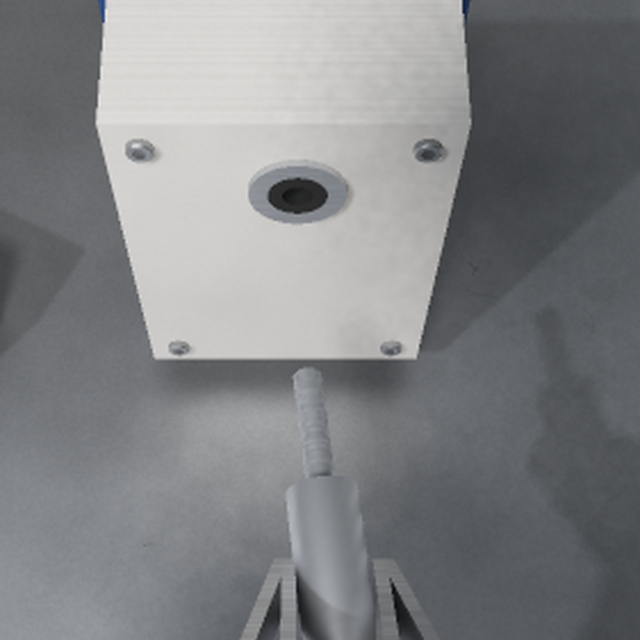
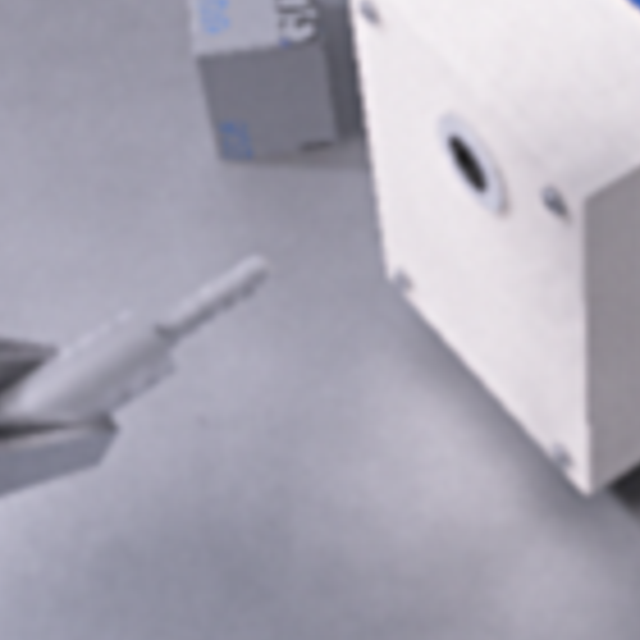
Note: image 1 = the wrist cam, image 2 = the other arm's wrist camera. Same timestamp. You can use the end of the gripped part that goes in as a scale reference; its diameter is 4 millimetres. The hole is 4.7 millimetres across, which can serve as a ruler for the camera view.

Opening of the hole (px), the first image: (297, 196)
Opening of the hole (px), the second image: (467, 163)
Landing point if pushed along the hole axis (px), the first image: (305, 178)
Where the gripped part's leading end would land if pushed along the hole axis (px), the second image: (471, 147)
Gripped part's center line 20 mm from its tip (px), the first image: (323, 504)
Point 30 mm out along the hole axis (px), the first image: (298, 370)

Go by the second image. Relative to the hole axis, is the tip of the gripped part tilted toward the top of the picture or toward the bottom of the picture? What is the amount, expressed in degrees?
Up, 3°

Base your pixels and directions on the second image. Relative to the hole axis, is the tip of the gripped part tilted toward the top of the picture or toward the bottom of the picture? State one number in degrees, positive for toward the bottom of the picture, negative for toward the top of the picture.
-3
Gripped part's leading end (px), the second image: (266, 266)
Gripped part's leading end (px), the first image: (306, 372)
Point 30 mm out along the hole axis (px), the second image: (281, 272)
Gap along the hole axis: 32.5 mm
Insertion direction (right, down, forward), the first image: [0.00, -0.93, 0.38]

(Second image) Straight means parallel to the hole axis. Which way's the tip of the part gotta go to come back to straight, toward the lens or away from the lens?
Toward

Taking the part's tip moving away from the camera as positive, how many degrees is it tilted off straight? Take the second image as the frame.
6°

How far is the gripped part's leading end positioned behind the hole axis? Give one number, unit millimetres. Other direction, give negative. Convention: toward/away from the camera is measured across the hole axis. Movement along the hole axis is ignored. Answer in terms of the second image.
-4.4
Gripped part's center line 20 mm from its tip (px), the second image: (137, 350)
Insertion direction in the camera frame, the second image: [0.76, -0.49, 0.43]
